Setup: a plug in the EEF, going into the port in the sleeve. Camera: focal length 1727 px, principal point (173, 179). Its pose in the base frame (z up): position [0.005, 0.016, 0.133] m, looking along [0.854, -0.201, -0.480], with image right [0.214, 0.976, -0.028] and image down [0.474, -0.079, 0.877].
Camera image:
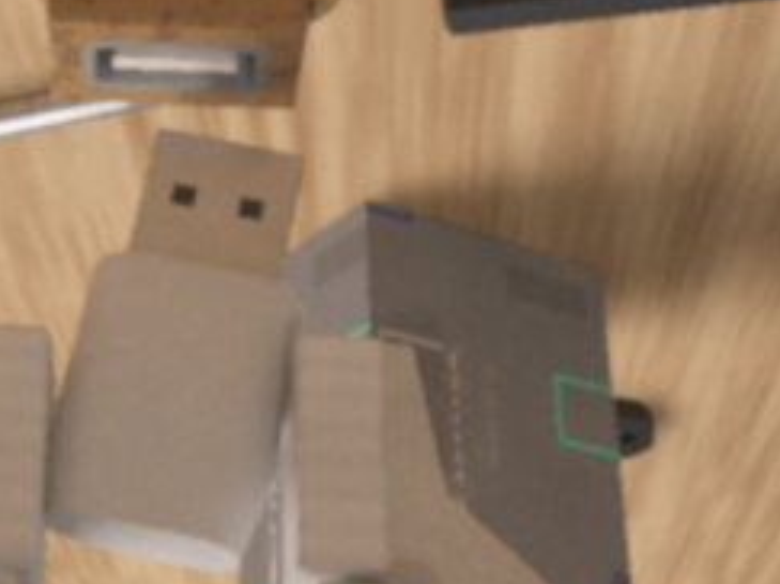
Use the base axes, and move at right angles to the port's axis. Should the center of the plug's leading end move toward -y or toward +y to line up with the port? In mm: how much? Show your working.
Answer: Move to the right ≈ -4.5 mm, along [0.21, 0.98, 0.00]
Move further from the camera ≈ -5.8 mm, along [0.98, -0.21, 0.00]
y: -4.5 × 0.98 + -5.8 × -0.21 = -3.2 mm
So: -y, 3.2 mm
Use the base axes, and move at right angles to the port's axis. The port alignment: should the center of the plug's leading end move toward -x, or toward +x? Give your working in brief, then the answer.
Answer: Move to the right ≈ -4.5 mm, along [0.21, 0.98, 0.00]
Move further from the camera ≈ -5.8 mm, along [0.98, -0.21, 0.00]
x: -4.5 × 0.21 + -5.8 × 0.98 = -6.6 mm
So: -x
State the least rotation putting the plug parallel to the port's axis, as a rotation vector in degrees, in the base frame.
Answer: [-11, 2, 0]
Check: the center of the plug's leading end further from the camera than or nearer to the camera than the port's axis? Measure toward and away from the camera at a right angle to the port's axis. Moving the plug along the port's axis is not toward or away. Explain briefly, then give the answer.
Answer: Tip at (230, 153), port at (175, 67)
Gap along the axis ≈ 4.4 mm
Pushed straight in, it lands at (231, 106)
Its miss has a component of 38.1 px further from the camera
Scale that way ≈ 6.6 px/mm
Offset = 38.1 / 6.6 = 5.8 mm
So: further
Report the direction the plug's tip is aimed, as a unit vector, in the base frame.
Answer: [0.04, 0.18, -0.98]
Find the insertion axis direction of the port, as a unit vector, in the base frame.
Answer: [0.00, 0.00, -1.00]
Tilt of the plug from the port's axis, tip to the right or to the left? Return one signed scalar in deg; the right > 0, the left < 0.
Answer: 11
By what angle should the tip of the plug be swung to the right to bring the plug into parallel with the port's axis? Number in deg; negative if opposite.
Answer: -11
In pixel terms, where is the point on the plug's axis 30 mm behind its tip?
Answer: (148, 508)
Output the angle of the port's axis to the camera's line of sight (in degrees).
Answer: 58°
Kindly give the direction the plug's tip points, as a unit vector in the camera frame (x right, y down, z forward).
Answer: [0.21, -0.86, 0.46]
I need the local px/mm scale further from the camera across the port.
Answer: 6.8
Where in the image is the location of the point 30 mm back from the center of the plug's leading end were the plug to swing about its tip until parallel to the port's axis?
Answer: (225, 517)
